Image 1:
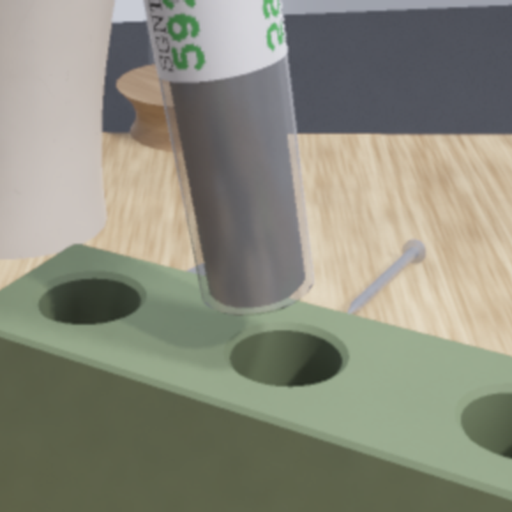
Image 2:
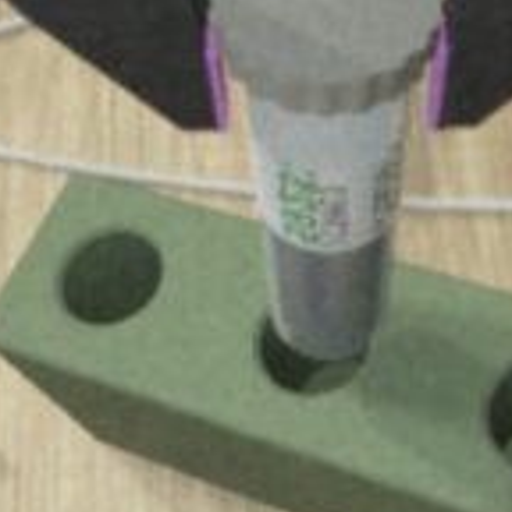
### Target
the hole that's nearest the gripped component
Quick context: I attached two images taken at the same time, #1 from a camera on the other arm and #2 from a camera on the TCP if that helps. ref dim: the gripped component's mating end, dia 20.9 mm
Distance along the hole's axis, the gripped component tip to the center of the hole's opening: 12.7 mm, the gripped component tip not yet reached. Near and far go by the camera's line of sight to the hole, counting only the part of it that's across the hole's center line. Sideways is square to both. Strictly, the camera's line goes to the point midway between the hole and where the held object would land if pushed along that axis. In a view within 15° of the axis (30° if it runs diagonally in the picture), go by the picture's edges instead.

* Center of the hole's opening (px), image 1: (286, 352)
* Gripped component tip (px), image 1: (258, 291)
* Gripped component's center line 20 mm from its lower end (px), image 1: (241, 186)
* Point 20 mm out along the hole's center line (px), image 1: (291, 256)
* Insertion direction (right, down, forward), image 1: [0.00, 0.80, 0.59]
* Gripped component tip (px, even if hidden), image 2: (330, 308)
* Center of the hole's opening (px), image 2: (313, 339)
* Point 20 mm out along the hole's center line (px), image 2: (290, 292)
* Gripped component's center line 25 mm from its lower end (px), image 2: (330, 241)
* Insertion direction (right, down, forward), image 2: [0.16, 0.50, 0.85]
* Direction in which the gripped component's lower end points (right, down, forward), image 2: [-0.01, 0.50, 0.87]
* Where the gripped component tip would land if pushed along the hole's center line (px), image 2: (342, 336)
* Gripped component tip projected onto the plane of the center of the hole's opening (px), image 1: (256, 351)
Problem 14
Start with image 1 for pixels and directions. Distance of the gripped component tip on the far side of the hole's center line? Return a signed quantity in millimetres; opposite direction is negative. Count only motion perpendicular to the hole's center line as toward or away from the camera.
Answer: 0.2
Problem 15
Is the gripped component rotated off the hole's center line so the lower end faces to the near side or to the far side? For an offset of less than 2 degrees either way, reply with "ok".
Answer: ok
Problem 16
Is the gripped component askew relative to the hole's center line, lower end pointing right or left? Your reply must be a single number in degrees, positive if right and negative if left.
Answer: 10
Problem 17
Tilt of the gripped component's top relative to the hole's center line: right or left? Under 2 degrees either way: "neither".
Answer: Left
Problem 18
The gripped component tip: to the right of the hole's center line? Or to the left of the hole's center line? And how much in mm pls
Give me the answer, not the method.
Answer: 5.7 mm left
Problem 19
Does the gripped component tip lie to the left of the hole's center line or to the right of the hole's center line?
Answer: Left
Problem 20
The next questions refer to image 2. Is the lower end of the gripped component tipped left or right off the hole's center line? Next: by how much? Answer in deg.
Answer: 9 degrees left
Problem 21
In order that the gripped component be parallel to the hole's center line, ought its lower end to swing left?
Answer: No
